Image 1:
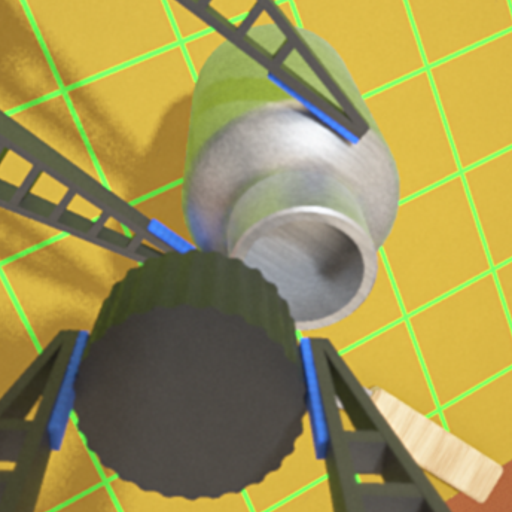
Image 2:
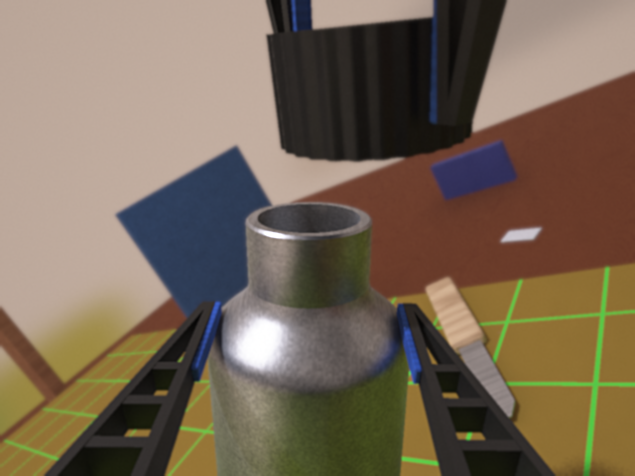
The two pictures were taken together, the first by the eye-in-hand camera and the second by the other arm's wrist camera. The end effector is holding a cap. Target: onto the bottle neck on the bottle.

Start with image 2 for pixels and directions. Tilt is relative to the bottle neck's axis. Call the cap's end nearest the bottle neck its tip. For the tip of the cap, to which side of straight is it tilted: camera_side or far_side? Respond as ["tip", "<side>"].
["tip", "far_side"]
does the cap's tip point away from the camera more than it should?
yes
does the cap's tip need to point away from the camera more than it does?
no
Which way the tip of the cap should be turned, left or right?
It should be turned to the left.
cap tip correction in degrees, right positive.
-5
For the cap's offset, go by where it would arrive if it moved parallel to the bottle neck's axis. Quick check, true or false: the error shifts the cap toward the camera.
True
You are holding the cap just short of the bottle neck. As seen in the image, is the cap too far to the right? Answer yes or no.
Yes
